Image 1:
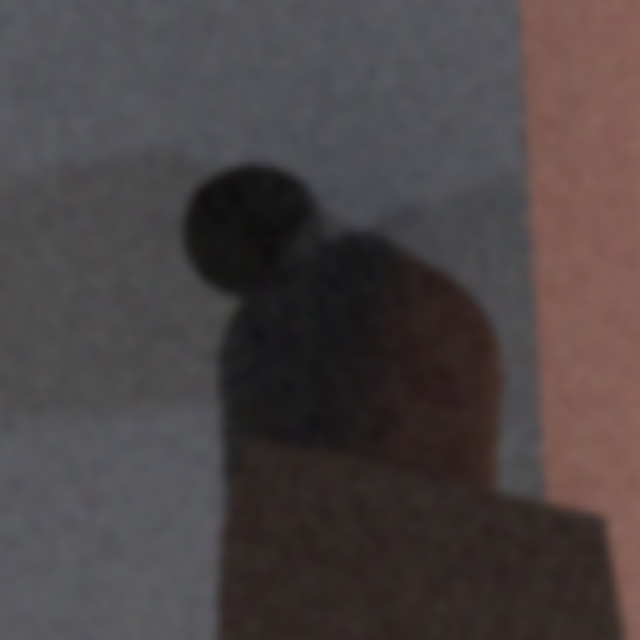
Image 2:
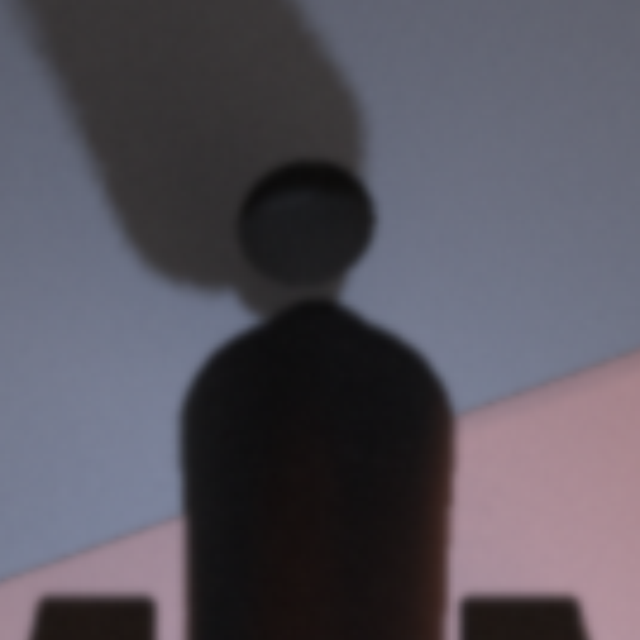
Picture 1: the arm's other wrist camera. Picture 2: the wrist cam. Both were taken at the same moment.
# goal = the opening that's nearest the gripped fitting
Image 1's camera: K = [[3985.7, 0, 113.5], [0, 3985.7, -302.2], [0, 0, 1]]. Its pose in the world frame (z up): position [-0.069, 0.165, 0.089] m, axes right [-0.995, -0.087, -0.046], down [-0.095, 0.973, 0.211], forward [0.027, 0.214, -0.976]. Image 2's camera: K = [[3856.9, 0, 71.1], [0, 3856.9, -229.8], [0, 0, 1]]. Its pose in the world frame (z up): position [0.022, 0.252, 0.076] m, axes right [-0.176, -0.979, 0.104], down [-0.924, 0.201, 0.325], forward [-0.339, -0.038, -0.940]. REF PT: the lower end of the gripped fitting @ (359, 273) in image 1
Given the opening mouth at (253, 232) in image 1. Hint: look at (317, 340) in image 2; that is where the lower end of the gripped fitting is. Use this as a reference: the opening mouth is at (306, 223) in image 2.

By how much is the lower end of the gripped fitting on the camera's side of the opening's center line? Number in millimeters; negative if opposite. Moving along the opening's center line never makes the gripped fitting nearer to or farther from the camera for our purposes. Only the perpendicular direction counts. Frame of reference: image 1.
-1.3
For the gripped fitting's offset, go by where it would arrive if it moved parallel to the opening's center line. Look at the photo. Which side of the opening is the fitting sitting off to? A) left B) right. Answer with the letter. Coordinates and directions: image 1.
B
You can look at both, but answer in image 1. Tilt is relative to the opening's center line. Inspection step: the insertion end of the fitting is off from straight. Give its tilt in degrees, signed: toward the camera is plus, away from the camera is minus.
9.7°
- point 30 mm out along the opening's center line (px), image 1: (245, 458)
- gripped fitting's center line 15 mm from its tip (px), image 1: (360, 430)
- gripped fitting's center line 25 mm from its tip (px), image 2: (316, 600)
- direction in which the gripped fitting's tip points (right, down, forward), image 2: [0.06, -0.36, 0.93]
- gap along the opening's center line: 2.7 mm
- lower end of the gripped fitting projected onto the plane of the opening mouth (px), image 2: (309, 317)
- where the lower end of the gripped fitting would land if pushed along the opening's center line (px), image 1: (358, 255)
